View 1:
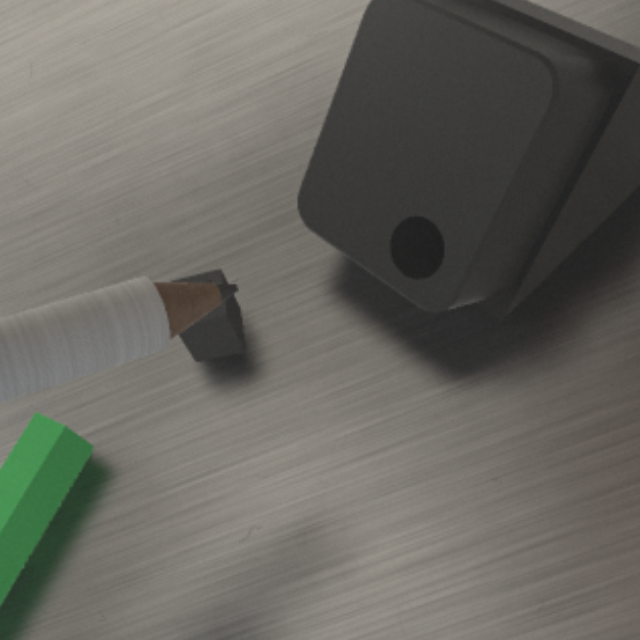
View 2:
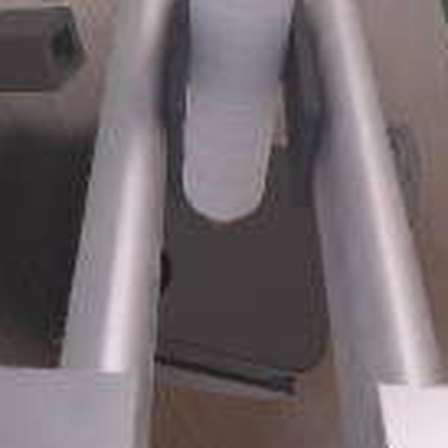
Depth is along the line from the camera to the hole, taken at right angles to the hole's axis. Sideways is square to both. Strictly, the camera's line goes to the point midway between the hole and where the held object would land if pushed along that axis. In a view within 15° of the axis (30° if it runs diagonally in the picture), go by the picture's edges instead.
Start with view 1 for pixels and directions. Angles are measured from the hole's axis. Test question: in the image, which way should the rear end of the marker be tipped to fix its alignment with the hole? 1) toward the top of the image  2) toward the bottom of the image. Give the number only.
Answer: 1
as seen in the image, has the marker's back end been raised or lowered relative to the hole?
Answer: it's been lowered.
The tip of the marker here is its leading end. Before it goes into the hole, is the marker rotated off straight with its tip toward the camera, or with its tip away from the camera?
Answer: It's rotated with its tip toward the camera.
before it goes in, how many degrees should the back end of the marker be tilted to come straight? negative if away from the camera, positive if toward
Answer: +21°
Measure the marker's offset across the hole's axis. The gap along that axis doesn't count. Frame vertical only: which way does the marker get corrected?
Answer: Toward the top
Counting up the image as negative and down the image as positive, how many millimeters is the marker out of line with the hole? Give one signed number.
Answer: +0.9 mm
